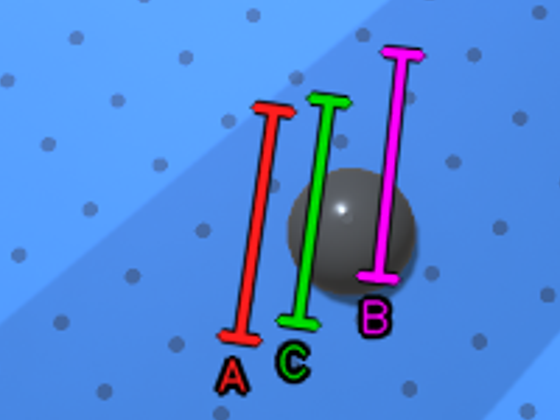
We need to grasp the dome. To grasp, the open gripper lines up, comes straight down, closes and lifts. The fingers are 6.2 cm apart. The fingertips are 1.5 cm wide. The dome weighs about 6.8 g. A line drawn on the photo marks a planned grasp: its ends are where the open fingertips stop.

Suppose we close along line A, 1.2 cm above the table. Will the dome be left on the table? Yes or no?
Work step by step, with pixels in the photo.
Open fingertips: (239, 338) and (273, 109)
Way in: clear.
Between the pads: nothing. They close 0.4 cm to the side of it.
Answer: Yes
